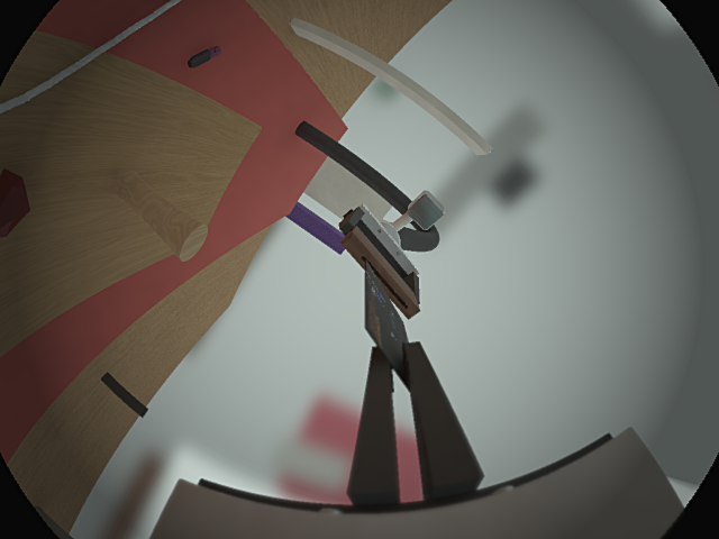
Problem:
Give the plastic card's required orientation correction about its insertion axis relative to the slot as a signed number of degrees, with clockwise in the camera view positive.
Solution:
-10°

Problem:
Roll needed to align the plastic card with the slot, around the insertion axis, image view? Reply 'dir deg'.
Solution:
ccw 10

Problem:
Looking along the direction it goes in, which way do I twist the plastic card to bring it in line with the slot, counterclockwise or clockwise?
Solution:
Twist it 10° counterclockwise.

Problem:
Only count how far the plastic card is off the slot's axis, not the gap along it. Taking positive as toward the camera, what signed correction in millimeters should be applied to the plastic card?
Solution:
-2 mm

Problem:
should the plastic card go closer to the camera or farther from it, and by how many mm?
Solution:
farther from the camera, 2 mm

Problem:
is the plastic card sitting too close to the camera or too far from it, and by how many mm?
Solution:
too close to the camera, 2 mm

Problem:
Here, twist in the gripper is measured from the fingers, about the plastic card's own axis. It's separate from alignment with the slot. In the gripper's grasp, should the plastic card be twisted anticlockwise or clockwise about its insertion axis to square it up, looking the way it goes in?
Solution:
Clockwise

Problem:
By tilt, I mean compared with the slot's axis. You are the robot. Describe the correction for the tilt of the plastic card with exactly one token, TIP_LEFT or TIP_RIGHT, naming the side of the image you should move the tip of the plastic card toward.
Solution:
TIP_RIGHT

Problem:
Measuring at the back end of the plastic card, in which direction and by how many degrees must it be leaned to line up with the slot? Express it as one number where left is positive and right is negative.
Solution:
+2°
